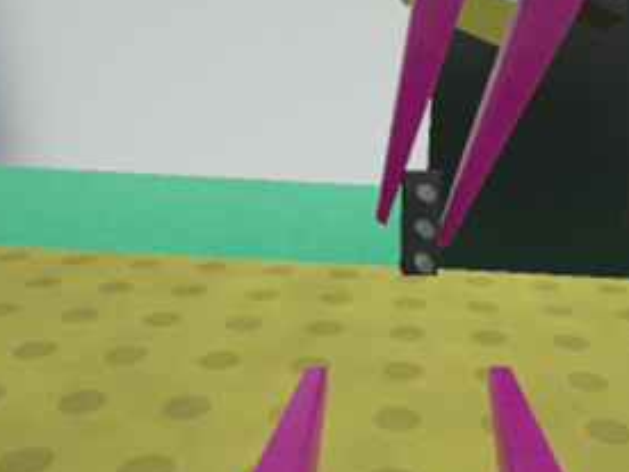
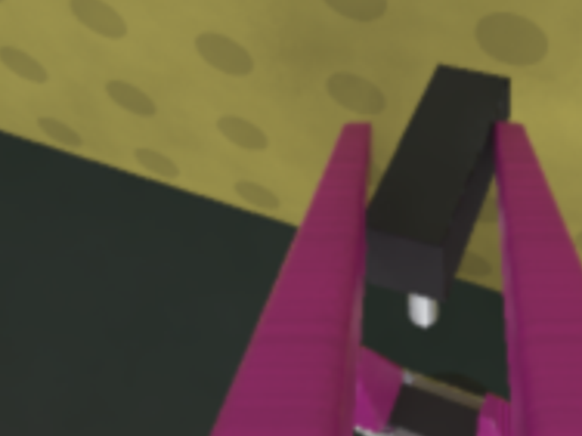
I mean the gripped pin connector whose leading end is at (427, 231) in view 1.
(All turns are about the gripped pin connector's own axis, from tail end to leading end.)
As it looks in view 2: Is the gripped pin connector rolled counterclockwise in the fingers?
No
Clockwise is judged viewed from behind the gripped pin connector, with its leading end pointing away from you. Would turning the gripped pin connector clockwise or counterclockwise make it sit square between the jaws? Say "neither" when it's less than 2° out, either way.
Counterclockwise
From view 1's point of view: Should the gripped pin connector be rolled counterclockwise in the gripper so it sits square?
No
